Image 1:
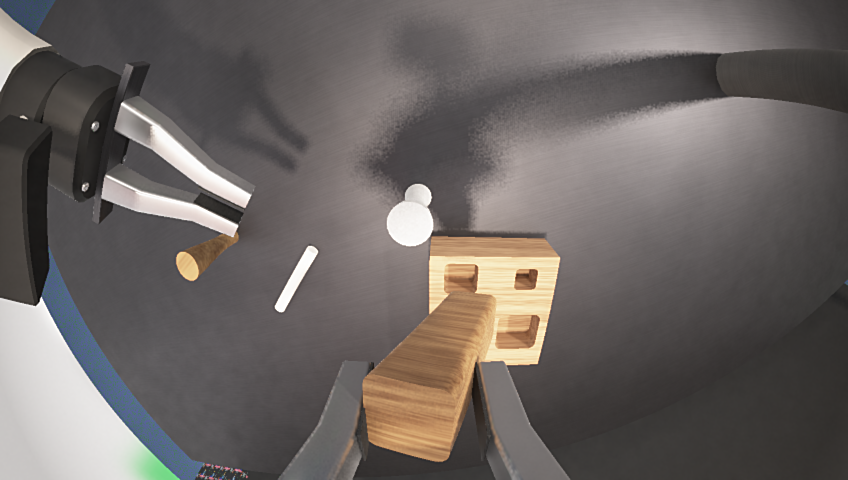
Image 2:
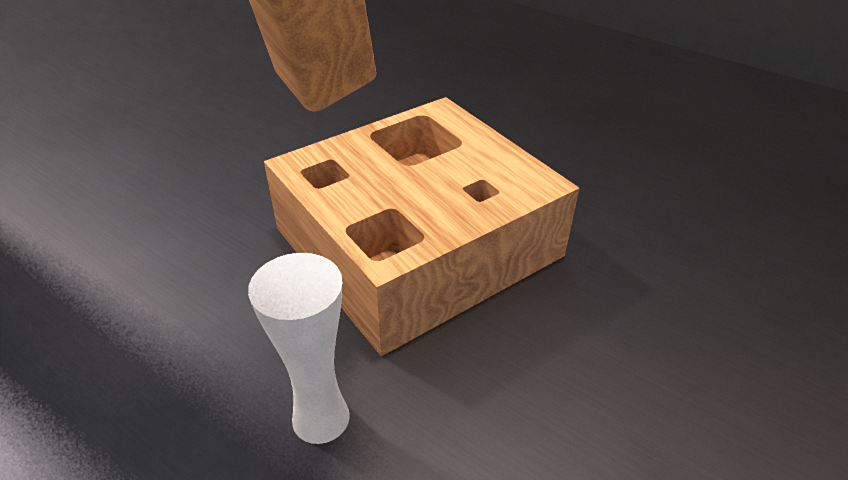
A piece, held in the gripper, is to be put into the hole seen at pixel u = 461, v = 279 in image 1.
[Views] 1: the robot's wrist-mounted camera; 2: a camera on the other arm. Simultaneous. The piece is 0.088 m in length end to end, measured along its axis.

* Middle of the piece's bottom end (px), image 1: (470, 316)
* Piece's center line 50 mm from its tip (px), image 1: (445, 359)
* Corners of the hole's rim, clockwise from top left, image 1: (444, 263), (479, 264), (476, 294), (443, 293)
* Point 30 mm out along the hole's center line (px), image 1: (463, 301)
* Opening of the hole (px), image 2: (384, 233)
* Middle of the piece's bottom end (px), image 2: (325, 70)
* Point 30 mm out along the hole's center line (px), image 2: (381, 170)
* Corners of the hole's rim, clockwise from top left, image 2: (341, 228), (393, 206), (428, 238), (374, 264)
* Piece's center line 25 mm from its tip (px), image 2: (307, 3)
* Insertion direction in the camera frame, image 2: [-0.01, 0.74, 0.67]
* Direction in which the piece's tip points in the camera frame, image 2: [0.04, 0.45, 0.89]
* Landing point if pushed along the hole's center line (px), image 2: (344, 250)
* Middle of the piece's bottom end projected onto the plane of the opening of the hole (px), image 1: (462, 256)

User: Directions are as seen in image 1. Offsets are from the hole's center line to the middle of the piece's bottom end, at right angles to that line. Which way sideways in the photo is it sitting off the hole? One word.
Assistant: right

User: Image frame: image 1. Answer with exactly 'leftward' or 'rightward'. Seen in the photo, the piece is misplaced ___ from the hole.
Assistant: rightward

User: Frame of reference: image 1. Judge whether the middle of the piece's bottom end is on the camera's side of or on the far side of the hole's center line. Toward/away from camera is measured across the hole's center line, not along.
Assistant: Camera's side

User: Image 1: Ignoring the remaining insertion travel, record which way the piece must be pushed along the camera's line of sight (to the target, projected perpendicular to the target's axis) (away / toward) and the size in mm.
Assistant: Away, 17 mm

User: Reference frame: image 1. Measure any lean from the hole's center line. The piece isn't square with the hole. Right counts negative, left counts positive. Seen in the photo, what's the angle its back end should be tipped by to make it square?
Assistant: -13°

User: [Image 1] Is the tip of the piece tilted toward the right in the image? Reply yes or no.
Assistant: yes

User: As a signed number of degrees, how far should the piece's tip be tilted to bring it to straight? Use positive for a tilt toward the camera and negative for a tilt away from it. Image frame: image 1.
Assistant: +17°
